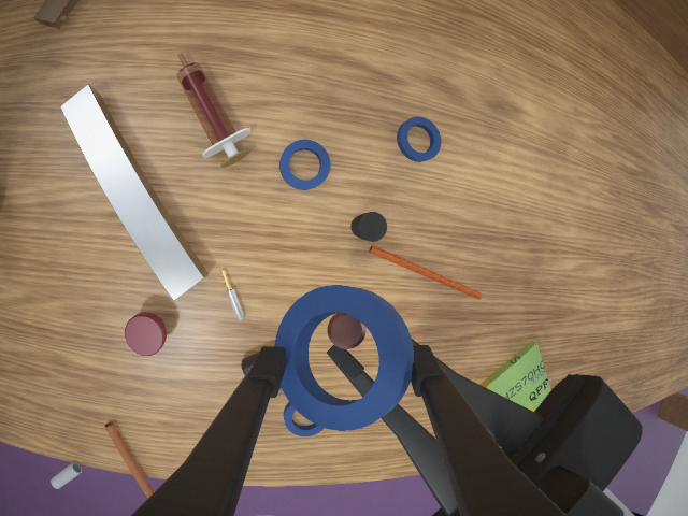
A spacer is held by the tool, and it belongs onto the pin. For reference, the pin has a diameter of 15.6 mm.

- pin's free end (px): (346, 330)
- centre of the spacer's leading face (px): (346, 356)
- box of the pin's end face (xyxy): [331, 314, 362, 345]
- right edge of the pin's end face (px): (362, 330)
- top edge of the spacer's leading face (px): (346, 287)
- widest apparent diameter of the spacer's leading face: 137 px
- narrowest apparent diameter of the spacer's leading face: 124 px
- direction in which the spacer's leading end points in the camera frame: [0.45, 0.15, 0.88]
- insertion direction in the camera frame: [0.00, 0.16, 0.99]
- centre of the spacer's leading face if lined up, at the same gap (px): (347, 335)
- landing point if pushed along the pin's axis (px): (346, 346)

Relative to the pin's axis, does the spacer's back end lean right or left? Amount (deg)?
left, 26.4 deg

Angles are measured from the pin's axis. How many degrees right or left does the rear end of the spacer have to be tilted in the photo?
26.4° right.

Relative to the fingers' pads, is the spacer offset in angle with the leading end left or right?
right

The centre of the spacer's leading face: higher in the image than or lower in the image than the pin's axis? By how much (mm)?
lower, 6.4 mm
